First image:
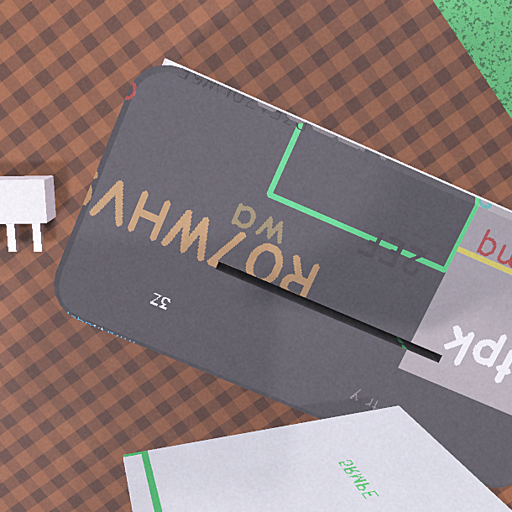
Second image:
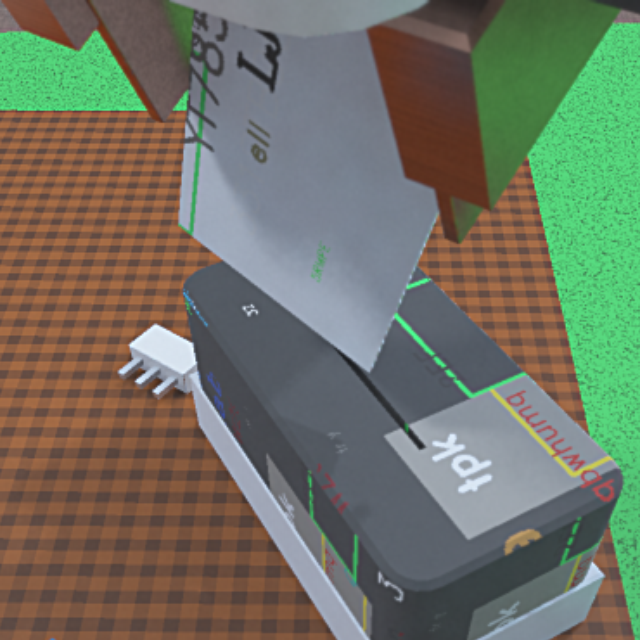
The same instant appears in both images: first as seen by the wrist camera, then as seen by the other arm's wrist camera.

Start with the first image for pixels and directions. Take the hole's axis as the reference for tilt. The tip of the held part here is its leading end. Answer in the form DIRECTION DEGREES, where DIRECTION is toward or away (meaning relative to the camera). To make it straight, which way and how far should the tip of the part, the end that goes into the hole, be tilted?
away 4.0

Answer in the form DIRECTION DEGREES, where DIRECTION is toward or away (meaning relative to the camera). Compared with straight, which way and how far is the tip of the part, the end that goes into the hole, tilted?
toward 4.0

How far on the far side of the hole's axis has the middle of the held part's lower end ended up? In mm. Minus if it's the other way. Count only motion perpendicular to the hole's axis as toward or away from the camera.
+10.5

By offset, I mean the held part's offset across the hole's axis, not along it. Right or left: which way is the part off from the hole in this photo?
It's off to the left.

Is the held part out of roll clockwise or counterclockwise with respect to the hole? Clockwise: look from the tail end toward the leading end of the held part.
counterclockwise

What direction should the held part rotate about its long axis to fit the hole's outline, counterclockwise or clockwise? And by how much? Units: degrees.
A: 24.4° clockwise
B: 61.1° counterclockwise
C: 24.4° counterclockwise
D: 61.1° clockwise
A
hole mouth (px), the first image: [330, 312]
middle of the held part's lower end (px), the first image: [269, 430]
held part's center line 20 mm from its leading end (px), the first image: [311, 497]
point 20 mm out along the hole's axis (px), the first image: [344, 349]
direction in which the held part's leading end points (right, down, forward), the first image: [-0.29, -0.15, 0.95]
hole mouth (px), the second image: [361, 375]
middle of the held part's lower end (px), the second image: [273, 297]
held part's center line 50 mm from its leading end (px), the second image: [319, 96]
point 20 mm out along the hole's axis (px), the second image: [363, 309]
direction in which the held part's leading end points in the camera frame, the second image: [-0.22, 0.42, 0.88]
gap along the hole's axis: 25.3 mm
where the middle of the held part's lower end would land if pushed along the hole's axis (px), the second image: [280, 382]
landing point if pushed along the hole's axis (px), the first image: [265, 370]

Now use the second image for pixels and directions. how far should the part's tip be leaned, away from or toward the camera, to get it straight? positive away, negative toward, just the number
-11.2°
